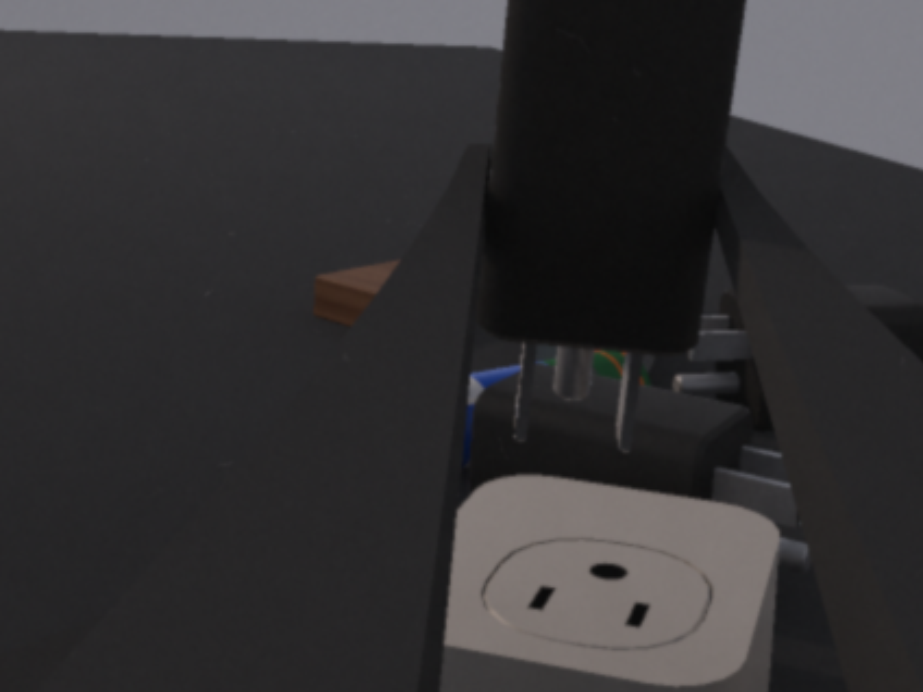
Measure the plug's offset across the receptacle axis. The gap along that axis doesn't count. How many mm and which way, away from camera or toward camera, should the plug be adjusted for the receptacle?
5.9 mm away from the camera.
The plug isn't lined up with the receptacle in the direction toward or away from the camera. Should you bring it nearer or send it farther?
Farther
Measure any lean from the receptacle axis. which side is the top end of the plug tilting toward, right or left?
right
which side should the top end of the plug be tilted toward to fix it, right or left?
left
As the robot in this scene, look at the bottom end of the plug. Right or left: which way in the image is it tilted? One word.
left
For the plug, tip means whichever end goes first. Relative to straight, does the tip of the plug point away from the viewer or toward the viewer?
away
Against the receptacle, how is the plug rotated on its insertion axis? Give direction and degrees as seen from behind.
Anticlockwise 16°
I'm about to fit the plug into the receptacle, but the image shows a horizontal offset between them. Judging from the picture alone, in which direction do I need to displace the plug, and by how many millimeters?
Right, 4.9 mm.
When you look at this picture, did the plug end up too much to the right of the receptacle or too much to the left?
left
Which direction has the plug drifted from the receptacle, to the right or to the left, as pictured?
It has drifted to the left.
